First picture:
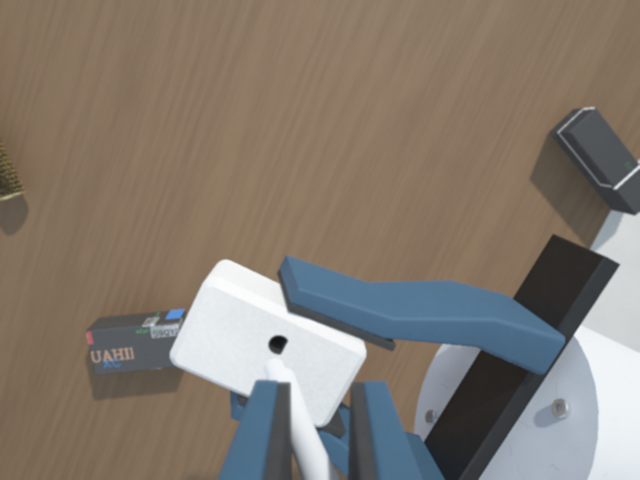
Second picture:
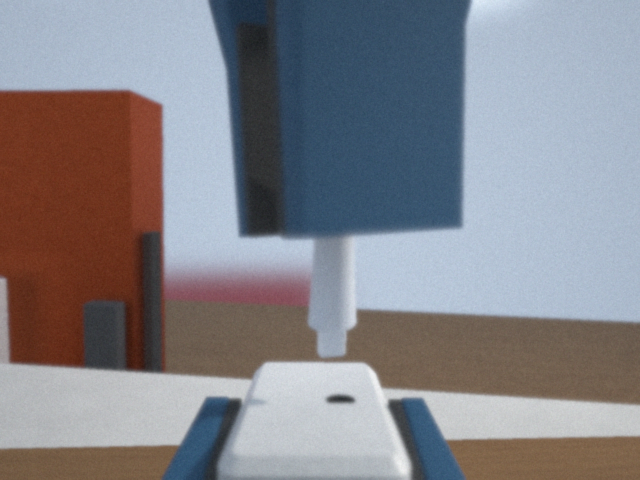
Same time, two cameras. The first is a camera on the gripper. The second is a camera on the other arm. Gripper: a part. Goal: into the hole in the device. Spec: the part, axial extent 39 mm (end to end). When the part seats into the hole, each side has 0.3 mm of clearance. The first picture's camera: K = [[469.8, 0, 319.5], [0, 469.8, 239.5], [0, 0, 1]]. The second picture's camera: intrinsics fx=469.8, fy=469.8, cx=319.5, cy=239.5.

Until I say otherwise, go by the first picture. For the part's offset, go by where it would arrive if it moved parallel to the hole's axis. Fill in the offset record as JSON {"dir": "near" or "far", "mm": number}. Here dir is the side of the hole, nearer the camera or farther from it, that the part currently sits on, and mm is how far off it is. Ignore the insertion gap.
{"dir": "far", "mm": 1.5}

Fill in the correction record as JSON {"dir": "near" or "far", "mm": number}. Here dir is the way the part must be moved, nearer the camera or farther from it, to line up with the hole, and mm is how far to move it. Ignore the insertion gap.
{"dir": "near", "mm": 1.5}

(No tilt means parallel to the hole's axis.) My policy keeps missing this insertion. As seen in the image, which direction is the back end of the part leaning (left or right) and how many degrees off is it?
Right, 19.7 degrees

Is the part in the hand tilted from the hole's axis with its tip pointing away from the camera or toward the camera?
toward

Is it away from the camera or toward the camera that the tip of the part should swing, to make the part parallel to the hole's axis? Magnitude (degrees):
6.6° away

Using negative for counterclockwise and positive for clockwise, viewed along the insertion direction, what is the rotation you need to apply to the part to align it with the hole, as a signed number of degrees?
+8.9°

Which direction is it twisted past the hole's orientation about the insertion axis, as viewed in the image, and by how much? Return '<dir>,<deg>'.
counterclockwise,8.9
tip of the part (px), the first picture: (273, 366)
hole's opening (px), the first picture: (278, 344)
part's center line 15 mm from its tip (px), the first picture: (293, 415)
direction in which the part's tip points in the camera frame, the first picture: [-0.33, -0.36, 0.87]
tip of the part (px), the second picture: (331, 352)
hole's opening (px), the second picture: (340, 399)
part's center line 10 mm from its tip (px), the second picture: (332, 297)
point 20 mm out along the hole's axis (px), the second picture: (341, 275)
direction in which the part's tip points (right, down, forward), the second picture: [-0.01, 0.92, 0.39]
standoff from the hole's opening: 7.7 mm
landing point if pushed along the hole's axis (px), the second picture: (330, 399)
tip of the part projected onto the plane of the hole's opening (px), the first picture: (275, 350)
